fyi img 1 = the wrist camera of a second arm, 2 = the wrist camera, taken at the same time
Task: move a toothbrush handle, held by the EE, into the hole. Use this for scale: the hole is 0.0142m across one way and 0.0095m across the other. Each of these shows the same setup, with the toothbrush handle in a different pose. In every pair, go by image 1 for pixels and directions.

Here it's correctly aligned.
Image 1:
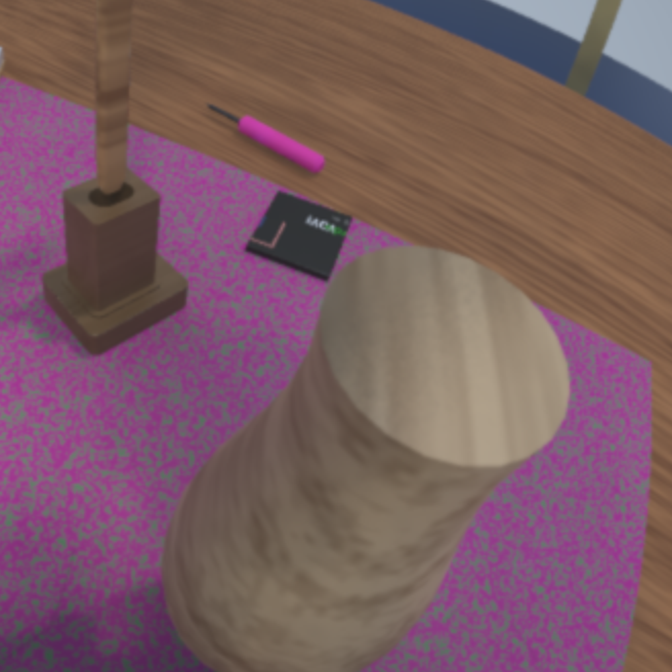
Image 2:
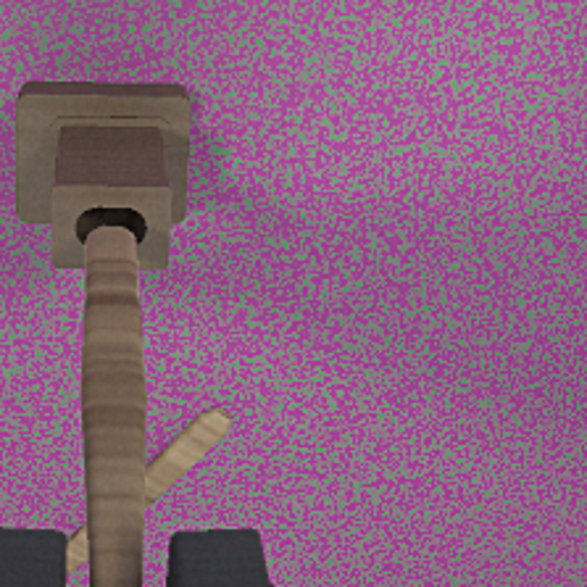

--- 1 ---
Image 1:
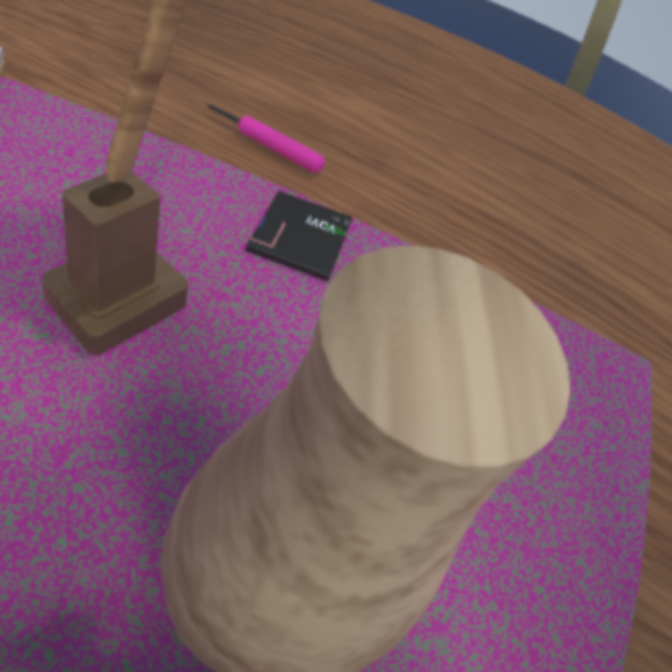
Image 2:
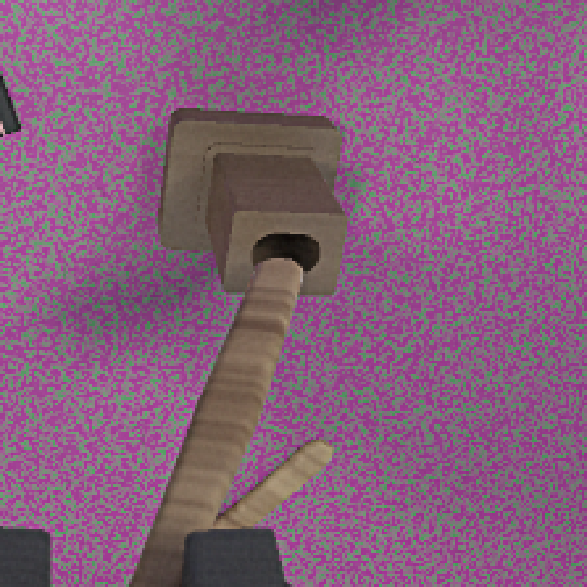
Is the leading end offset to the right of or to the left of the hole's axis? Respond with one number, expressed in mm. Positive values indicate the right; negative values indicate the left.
1.2
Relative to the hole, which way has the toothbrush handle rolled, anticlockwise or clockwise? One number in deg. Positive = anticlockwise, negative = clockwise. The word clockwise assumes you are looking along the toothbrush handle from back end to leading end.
5
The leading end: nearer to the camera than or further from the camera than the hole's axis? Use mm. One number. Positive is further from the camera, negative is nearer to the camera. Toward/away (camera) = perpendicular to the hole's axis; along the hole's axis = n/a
1.1
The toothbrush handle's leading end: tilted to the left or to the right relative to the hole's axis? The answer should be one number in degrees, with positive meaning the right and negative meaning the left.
-14
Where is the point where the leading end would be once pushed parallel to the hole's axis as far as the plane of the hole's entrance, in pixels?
[115, 191]
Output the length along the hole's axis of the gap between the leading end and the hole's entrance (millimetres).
4.6 mm

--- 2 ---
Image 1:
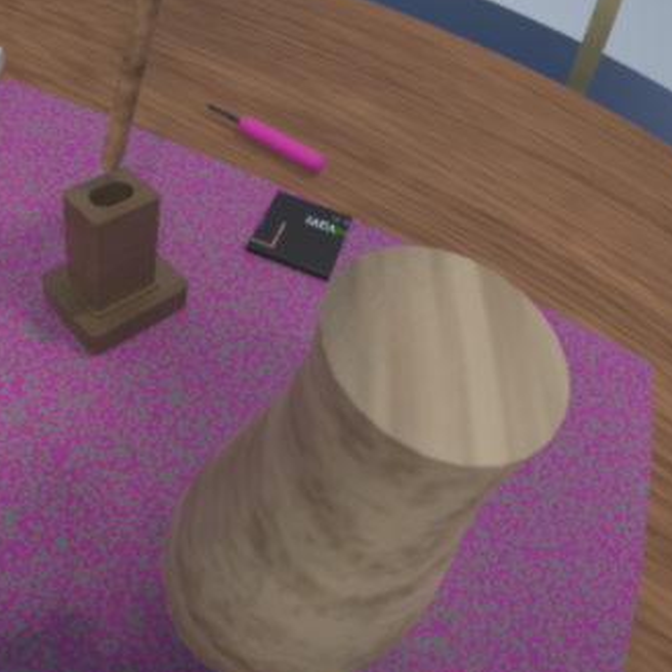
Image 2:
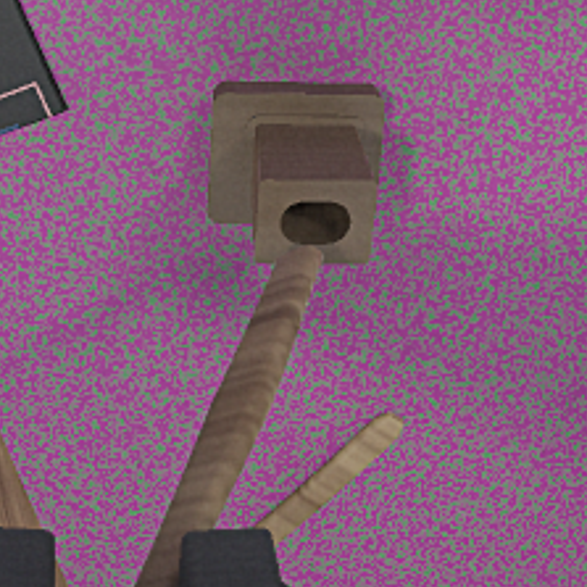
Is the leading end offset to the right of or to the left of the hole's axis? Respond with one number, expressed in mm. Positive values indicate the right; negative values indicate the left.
-0.3
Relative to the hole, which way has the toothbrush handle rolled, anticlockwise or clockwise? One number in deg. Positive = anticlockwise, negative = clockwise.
29
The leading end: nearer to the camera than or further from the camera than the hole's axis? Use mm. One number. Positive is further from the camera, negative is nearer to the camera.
5.2
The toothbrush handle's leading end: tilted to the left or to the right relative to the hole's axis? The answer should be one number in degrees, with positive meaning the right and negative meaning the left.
-10
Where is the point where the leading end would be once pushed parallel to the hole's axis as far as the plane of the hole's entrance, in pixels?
[110, 183]
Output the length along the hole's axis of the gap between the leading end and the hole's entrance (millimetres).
5.3 mm

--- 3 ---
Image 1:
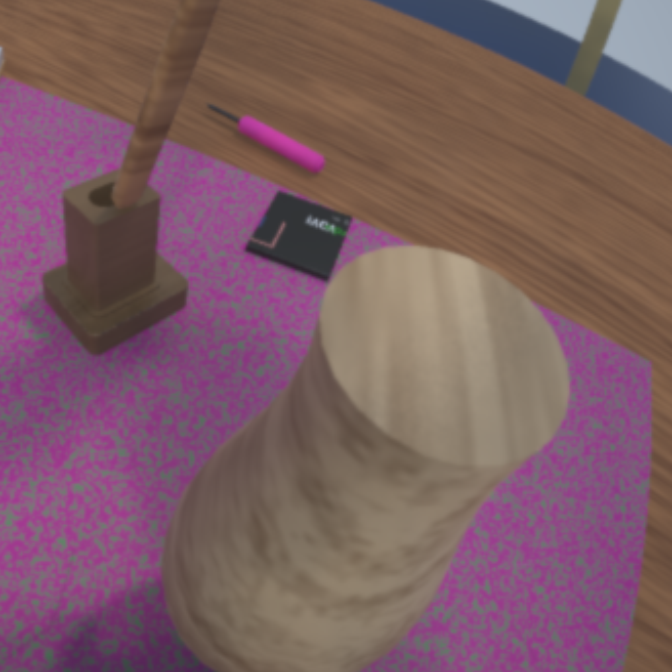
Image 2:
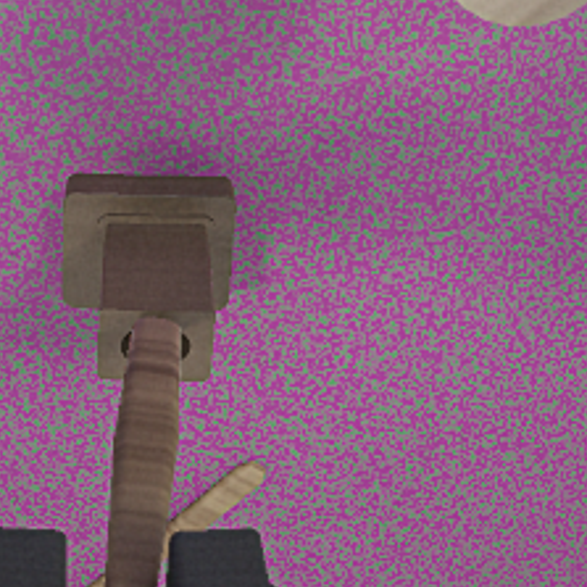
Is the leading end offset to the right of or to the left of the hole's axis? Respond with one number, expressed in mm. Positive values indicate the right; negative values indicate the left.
3.7
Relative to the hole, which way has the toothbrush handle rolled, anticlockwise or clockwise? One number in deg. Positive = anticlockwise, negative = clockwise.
-6
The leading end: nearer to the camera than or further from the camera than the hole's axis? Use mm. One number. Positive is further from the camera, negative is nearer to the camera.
-5.2
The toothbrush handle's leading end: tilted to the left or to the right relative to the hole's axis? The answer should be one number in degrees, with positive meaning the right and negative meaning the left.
-12
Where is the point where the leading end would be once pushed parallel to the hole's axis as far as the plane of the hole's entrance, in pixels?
[124, 205]
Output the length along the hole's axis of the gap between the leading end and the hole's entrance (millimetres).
0.7 mm
